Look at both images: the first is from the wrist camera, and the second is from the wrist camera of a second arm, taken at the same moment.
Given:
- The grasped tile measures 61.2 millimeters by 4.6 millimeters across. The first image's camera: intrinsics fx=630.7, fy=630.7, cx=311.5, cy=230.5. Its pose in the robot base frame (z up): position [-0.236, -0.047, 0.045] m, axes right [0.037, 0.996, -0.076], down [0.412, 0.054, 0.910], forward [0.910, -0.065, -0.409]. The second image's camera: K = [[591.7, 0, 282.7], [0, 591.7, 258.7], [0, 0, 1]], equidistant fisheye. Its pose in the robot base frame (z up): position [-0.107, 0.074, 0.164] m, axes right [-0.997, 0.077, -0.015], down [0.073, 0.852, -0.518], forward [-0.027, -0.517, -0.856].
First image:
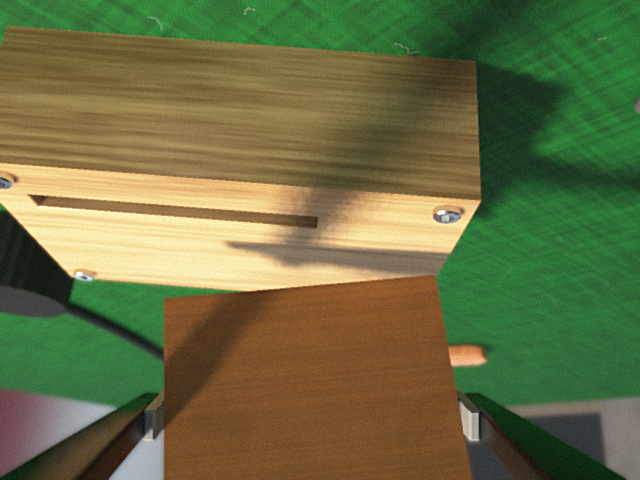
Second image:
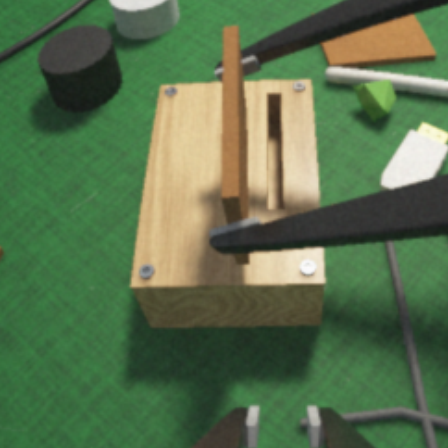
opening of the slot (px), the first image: [174, 212]
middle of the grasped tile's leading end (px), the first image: [300, 289]
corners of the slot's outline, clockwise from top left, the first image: [27, 194], [317, 217], [316, 229], [38, 207]
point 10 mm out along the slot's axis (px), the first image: [167, 254]
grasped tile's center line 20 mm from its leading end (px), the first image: [308, 377]
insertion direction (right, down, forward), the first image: [0.08, -0.91, 0.41]
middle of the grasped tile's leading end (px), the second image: [242, 184]
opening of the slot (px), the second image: [274, 145]
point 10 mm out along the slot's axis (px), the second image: [274, 128]
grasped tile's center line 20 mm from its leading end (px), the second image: [237, 155]
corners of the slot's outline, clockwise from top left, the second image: [266, 93], [281, 92], [283, 208], [267, 209]
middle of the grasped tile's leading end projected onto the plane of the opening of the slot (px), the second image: [244, 204]
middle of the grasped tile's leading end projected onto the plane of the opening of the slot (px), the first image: [304, 243]

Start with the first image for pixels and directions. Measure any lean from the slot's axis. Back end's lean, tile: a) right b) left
a

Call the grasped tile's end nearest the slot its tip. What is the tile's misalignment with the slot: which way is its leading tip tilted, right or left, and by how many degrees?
Left, 9.5 degrees

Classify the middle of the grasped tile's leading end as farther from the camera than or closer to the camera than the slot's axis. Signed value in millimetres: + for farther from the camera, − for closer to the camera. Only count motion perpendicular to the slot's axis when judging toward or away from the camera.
7.7

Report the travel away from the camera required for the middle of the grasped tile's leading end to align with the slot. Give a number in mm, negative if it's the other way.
-7.7

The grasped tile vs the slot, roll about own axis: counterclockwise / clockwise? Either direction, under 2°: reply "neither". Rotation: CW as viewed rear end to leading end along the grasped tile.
neither

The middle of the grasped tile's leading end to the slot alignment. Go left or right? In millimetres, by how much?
30.1 mm left

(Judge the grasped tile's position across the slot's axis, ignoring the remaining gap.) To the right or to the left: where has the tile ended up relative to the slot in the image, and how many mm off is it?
To the right, 30.1 mm
